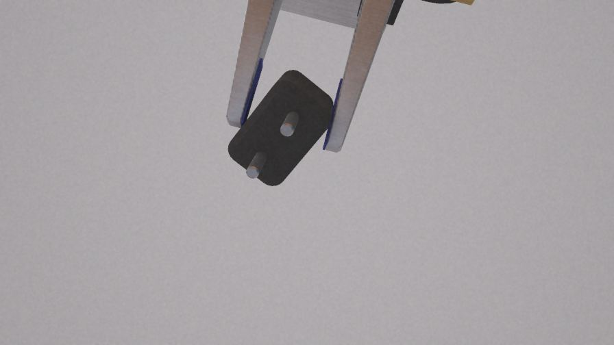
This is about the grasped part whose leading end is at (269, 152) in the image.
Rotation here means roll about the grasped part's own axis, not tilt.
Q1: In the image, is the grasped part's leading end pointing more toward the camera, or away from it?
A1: toward

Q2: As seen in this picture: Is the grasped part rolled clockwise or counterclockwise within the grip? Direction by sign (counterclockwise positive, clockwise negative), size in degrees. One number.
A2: -24.9
